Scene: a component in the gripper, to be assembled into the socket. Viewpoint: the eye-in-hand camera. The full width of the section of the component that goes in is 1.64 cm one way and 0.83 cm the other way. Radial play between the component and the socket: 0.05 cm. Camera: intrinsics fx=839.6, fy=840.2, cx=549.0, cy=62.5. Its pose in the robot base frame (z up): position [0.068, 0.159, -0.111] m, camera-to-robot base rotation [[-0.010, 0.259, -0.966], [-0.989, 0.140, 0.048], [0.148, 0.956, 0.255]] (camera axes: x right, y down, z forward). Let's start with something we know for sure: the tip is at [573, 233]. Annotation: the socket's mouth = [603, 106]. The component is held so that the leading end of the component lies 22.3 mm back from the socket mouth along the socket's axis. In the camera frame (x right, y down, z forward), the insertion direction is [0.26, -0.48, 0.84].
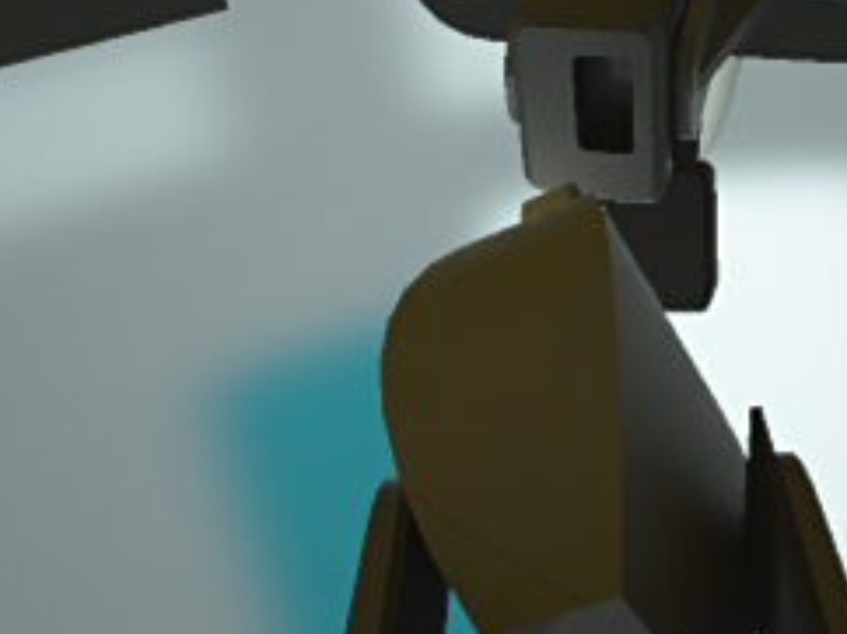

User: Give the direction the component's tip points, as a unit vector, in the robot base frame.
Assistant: [-0.97, 0.00, -0.23]

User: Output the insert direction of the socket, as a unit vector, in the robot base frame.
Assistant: [-0.94, -0.29, -0.21]

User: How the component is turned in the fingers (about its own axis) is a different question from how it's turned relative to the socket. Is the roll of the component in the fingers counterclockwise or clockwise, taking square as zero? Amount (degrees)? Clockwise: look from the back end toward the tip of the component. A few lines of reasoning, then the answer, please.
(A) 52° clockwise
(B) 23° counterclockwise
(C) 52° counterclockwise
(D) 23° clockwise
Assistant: Across its tip, its midline runs from [546, 243] to [599, 222]
Square in the fingers, that would run from [543, 235] to [602, 231]
So it's rolled about 23° counterclockwise
Final answer: B

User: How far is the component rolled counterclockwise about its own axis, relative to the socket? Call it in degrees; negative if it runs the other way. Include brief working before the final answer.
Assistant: Across its tip, its midline runs from [546, 243] to [599, 222]
Matched to the socket, that would run from [543, 235] to [602, 231]
So it's rolled about 23° counterclockwise
Final answer: 23

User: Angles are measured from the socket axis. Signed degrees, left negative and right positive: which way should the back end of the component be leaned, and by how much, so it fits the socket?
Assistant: -15°

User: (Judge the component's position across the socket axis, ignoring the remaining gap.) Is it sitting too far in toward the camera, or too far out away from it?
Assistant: Too far out away from it

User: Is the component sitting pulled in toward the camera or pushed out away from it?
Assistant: Pushed out away from the camera, 6.0 mm.

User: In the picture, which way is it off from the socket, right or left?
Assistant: right

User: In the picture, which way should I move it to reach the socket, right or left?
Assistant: left

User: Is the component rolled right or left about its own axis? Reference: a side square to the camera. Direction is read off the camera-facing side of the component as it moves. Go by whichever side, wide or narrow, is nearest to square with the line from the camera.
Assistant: Left

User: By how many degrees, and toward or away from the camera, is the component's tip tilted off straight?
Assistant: 6 degrees, away from the camera.
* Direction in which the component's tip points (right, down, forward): [-0.02, -0.47, 0.88]
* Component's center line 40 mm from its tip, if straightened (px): [472, 505]
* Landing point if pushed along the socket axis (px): [606, 141]
